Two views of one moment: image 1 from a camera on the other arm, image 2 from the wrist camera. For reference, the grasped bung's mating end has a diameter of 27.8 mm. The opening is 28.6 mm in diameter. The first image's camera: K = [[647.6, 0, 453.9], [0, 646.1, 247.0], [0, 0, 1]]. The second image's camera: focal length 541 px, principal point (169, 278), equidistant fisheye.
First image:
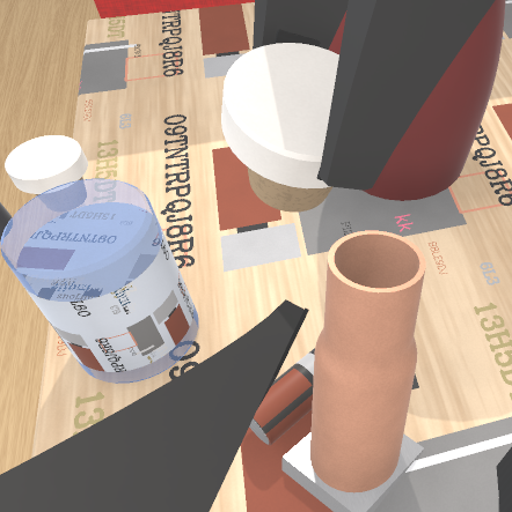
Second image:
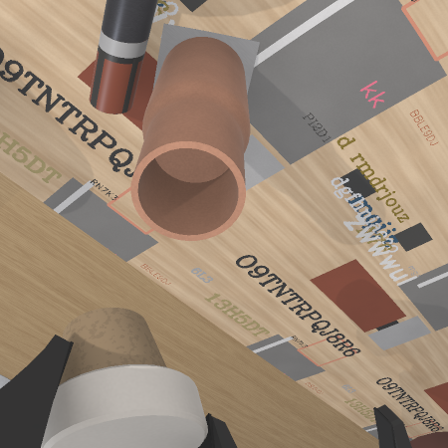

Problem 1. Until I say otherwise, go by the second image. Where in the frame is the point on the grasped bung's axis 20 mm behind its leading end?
(117, 401)
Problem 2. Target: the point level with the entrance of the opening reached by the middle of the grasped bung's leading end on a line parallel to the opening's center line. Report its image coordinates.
(125, 253)
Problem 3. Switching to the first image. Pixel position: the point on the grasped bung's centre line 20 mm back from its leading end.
(300, 132)
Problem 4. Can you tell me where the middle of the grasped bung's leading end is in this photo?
(290, 179)
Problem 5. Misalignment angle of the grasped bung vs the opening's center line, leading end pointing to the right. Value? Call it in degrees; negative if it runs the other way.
-9
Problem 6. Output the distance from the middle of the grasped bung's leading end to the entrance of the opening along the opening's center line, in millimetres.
35.1
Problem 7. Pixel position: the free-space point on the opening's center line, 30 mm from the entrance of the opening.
(386, 184)
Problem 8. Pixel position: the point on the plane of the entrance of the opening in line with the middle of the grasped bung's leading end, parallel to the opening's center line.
(289, 273)
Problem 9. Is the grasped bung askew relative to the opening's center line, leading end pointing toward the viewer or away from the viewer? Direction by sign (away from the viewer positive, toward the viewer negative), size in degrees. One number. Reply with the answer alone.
+19
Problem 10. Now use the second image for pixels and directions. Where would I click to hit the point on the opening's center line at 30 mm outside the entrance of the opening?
(179, 257)
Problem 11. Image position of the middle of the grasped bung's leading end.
(105, 333)
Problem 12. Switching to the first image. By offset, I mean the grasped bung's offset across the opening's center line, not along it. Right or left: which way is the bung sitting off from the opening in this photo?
left
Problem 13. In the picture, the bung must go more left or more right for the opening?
More right
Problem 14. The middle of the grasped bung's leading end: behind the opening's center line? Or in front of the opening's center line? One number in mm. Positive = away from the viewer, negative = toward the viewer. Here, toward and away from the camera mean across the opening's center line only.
-9.4
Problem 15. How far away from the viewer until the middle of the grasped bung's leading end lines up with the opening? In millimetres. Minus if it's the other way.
+9.4
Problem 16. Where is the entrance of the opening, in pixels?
(377, 259)
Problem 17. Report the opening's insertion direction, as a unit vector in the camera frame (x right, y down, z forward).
[-0.16, 0.78, 0.60]
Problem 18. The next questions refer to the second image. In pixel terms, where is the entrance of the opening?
(188, 193)
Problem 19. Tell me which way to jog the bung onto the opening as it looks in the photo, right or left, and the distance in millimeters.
Right, 14.3 millimeters
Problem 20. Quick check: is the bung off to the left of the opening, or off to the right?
It's off to the left.
